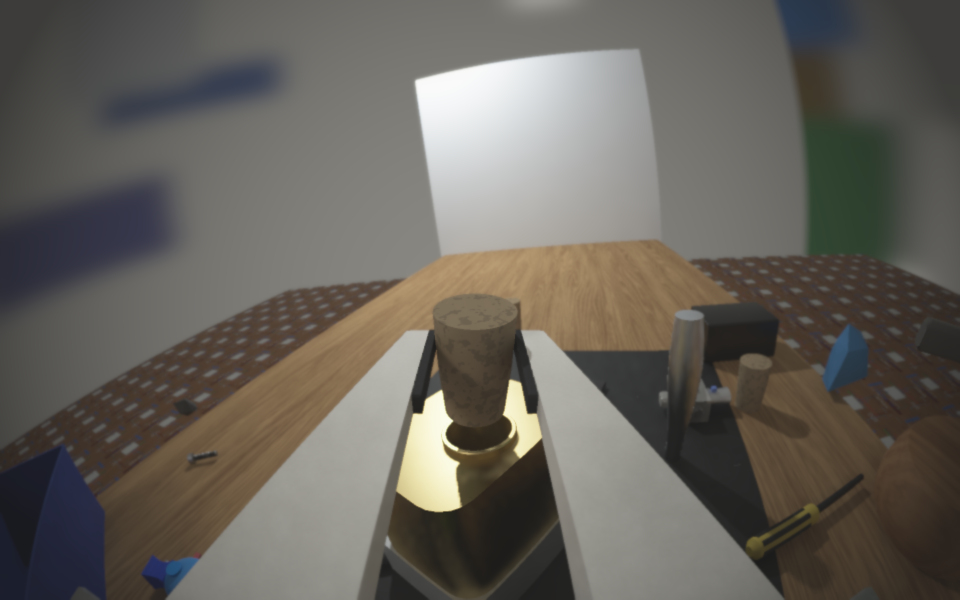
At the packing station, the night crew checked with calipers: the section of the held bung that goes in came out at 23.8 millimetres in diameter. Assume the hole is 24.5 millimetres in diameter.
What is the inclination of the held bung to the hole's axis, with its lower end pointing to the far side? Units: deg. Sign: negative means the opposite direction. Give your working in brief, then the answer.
If it were straight, the held bung would be seen about 58° from end-on
It's seen about 50° from end-on
Its tail end leans 58 - 50 = 8° to the near side, so its lower end points to the far side
=> 8
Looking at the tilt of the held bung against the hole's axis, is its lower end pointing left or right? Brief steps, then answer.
Lower end at [475, 406]
30 mm back along its center line: [475, 331]
If it were straight, that would be at [462, 326]
The difference has a component of 11.7 px right
At about 3.21 px/mm, that's 11.7 / 3.21 = 3.6 mm
Its tail end leans asin(3.6 / 30) = 7° that way, so its lower end points left
=> left
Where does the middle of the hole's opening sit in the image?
[478, 429]
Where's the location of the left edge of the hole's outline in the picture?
[445, 434]
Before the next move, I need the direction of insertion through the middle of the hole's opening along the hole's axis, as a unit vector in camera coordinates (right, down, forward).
[0.13, 0.95, 0.29]
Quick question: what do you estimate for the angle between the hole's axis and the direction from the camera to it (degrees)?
54°
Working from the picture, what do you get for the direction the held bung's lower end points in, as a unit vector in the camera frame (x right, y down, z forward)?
[0.00, 0.91, 0.41]
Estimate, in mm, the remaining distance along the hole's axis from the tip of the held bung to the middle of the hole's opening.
9.9 mm
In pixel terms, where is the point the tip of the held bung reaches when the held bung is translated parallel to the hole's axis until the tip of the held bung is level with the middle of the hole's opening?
[478, 429]
